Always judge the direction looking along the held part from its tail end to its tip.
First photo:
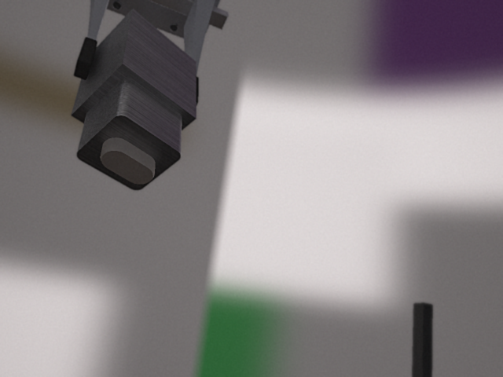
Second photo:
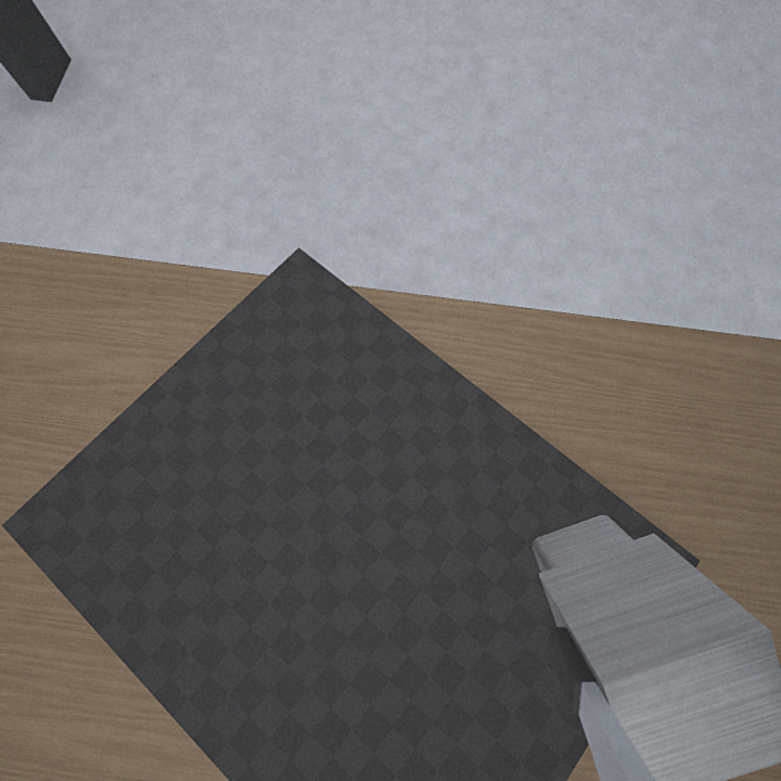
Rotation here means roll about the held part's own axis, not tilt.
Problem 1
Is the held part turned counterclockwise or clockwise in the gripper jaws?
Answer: Counterclockwise
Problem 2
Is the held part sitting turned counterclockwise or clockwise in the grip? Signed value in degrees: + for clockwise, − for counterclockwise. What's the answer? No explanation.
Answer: -22.3
